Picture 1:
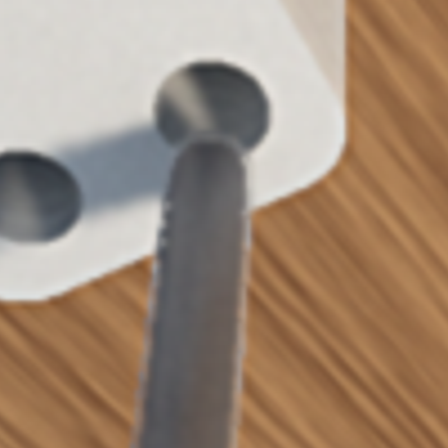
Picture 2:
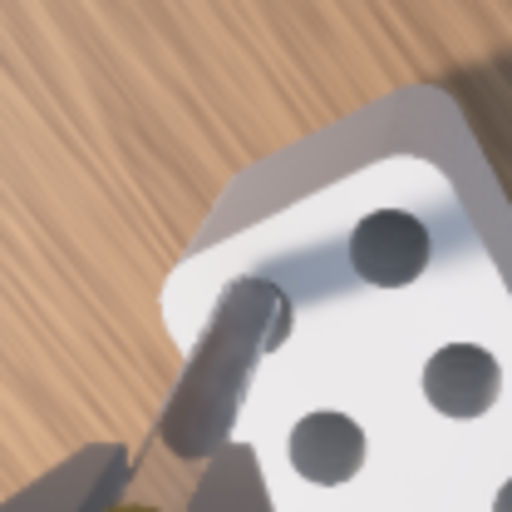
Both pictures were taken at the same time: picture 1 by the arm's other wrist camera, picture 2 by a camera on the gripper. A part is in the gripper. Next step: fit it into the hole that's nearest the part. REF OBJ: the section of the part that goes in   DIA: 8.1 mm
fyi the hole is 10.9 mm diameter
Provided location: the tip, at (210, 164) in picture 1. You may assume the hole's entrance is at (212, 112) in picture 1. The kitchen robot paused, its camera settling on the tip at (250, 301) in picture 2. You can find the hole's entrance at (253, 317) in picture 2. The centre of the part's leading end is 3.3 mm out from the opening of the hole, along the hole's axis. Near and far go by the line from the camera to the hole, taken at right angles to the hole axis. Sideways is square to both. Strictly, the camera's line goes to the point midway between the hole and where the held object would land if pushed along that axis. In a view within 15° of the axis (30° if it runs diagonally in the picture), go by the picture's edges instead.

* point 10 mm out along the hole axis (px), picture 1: (206, 175)
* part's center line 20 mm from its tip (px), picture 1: (198, 300)
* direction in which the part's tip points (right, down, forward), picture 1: [0.00, -0.72, 0.69]
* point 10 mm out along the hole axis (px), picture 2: (241, 345)
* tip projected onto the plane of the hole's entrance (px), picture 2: (253, 293)
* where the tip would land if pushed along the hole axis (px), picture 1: (212, 144)
